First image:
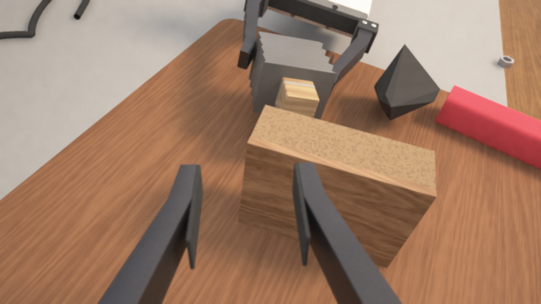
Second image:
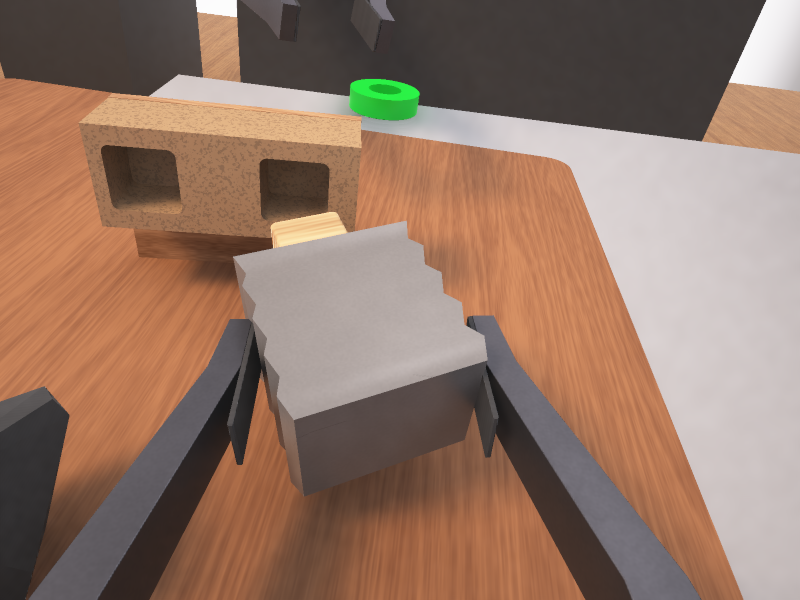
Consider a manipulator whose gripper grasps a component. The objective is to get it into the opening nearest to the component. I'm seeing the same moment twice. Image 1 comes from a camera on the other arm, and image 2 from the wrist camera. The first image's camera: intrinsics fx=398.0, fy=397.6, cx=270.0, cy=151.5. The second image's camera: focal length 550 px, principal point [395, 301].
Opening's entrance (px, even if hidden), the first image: [299, 140]
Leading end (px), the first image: [299, 111]
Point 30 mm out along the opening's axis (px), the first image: [309, 108]
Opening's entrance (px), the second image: [294, 192]
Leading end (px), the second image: [305, 242]
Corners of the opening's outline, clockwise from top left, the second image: [258, 157], [329, 164], [327, 225], [261, 220]
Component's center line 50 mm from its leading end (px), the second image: [358, 359]
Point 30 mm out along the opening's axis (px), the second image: [285, 235]
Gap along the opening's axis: 0.028 m
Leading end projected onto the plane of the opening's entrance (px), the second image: [311, 202]
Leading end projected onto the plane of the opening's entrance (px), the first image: [288, 141]
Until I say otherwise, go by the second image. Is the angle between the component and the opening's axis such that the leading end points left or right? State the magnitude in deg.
Left, 21°
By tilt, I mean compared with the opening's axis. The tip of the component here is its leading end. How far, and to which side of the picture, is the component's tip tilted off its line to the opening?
21° to the left
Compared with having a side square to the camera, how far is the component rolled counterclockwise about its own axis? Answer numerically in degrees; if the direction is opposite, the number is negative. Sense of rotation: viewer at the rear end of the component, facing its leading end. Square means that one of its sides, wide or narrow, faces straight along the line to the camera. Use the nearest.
-16
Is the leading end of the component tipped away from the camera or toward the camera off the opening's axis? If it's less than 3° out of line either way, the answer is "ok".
Toward
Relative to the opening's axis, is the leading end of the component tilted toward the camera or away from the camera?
Toward
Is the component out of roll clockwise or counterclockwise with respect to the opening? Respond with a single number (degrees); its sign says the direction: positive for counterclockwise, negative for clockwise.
5
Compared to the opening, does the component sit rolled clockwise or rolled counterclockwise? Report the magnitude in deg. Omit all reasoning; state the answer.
Counterclockwise, 5°
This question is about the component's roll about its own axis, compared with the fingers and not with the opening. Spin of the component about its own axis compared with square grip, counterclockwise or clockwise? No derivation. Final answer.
Clockwise
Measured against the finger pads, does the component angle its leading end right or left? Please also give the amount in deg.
Left, 20°
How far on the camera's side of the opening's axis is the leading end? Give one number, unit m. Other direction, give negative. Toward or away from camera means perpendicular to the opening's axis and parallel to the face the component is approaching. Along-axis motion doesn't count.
-0.002
